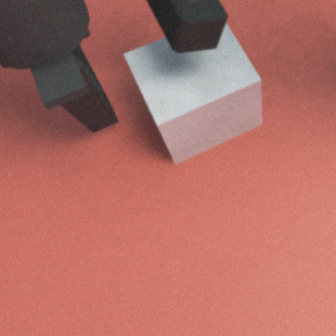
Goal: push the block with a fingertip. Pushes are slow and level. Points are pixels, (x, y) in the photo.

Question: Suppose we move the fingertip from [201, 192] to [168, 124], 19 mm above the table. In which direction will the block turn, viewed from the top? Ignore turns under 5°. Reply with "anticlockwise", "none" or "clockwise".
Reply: clockwise
